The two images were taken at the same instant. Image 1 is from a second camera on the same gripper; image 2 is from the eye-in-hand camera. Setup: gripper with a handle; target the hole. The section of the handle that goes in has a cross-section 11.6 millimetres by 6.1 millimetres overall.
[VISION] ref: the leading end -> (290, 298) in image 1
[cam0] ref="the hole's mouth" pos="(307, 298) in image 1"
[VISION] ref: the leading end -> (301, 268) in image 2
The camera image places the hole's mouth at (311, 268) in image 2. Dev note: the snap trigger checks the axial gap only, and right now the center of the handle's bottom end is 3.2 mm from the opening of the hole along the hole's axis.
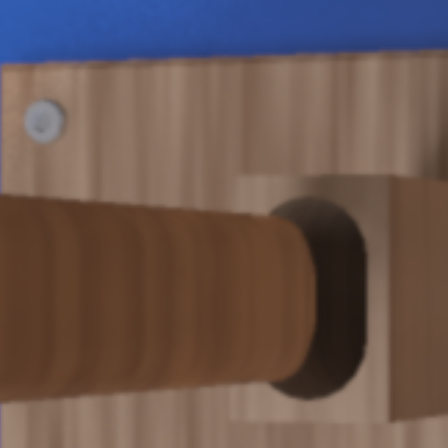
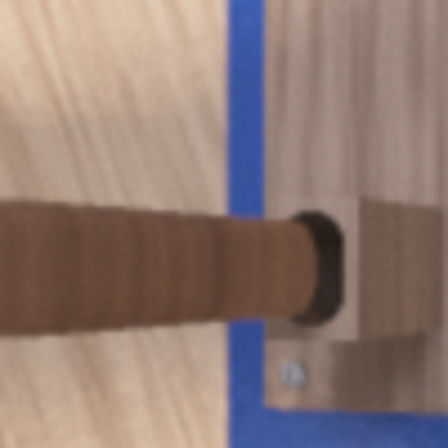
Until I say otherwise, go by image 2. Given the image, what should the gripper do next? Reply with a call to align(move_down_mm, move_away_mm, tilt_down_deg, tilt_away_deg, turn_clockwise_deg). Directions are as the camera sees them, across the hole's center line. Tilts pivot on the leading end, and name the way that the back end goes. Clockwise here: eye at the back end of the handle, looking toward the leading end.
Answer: align(0.0, 0.0, 0, 0, 0)
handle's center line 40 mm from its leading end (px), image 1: (14, 298)
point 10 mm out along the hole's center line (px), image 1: (252, 298)
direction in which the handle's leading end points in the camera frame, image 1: [0.31, 0.00, 0.95]
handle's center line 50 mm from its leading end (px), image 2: (89, 268)
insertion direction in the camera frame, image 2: [0.31, 0.00, 0.95]
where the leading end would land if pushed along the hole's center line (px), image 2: (311, 268)
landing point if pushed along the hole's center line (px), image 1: (307, 298)
